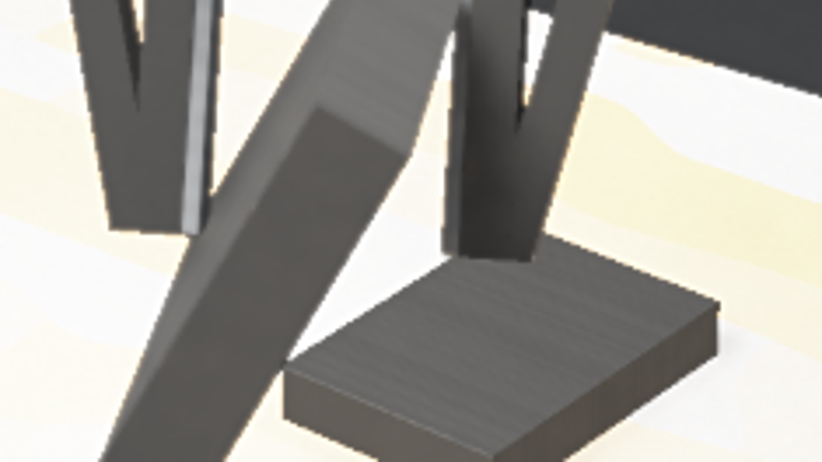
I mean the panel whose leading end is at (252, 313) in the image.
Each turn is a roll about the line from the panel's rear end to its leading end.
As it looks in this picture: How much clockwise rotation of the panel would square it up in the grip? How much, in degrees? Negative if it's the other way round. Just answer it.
-28

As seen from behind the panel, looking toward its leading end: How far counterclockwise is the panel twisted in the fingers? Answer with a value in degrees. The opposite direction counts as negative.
28

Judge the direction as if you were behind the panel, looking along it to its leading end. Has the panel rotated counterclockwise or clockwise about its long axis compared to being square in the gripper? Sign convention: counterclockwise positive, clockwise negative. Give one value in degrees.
28

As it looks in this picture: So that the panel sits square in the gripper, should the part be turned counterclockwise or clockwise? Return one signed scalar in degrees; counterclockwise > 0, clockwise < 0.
28
